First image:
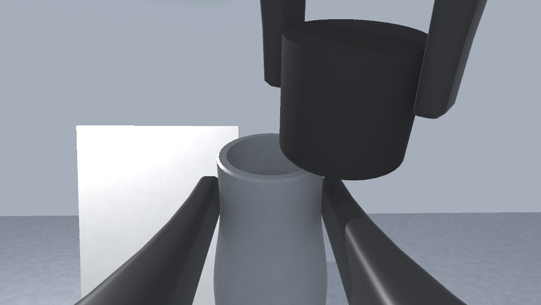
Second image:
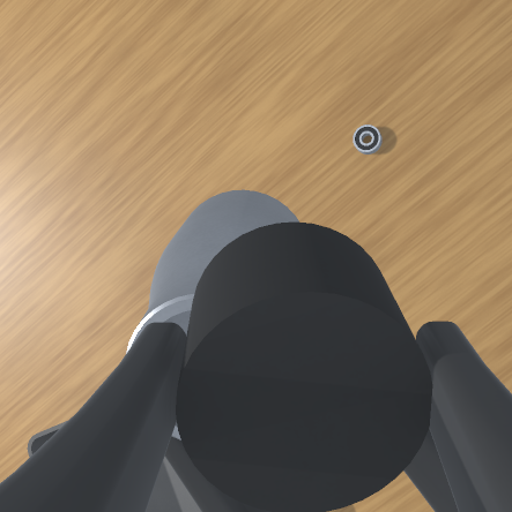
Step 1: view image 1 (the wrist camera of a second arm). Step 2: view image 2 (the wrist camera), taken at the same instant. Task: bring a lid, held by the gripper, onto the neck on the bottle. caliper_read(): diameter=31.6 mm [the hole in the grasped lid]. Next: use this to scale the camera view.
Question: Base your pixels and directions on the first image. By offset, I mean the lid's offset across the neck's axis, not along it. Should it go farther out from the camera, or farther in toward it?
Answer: Farther in toward the camera, 2.3 mm.
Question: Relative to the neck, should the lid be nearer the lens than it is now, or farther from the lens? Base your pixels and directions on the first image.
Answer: Nearer
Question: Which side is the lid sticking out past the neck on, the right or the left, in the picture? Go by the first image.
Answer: right
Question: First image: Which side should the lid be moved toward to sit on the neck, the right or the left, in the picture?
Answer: left
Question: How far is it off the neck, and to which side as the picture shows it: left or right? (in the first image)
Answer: 19.9 mm to the right
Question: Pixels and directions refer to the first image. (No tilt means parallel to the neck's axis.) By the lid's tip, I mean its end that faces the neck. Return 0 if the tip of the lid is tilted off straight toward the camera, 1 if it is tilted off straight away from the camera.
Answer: 1
